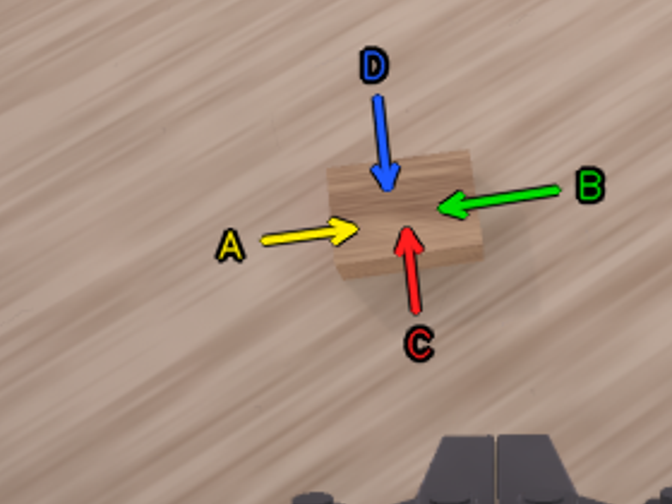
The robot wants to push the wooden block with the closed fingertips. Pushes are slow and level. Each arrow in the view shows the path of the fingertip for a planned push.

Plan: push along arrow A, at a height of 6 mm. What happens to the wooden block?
It slides along with almost no turn.
